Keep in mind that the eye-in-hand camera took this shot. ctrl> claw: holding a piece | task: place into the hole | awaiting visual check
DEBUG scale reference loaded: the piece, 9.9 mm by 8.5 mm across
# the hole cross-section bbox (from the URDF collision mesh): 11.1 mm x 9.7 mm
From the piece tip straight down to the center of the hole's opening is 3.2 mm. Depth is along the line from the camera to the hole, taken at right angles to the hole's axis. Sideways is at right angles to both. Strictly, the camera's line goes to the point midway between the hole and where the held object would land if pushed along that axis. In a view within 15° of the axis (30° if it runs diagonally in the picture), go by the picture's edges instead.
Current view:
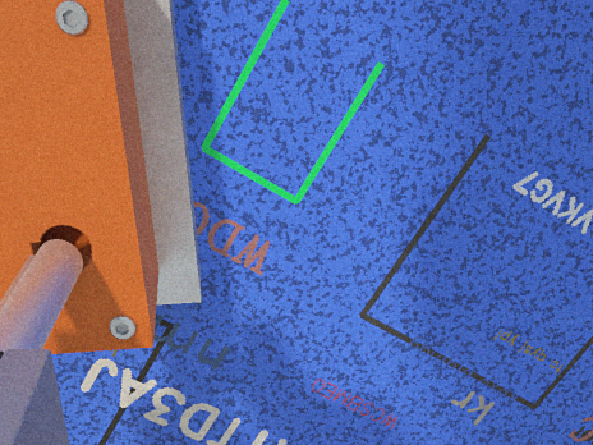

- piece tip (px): x=60, y=260
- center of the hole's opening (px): x=65, y=250
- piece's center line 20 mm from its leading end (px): x=32, y=309
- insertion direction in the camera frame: [-0.12, -0.58, 0.80]
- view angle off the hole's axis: 24.6°
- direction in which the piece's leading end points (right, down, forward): [0.00, -0.59, 0.81]
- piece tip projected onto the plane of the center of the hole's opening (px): x=62, y=253
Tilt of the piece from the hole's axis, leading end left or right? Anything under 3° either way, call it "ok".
right
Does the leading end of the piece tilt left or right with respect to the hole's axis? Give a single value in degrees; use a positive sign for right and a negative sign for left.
+6.1
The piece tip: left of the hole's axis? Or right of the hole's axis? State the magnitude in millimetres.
0.4 mm left
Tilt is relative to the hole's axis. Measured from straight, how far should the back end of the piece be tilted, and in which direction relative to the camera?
2.9°, toward the camera
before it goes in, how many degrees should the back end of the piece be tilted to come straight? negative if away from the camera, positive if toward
+2.9°
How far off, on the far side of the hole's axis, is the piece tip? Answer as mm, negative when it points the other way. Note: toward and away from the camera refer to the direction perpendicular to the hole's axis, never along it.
+0.9
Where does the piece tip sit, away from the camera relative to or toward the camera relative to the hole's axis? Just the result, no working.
away
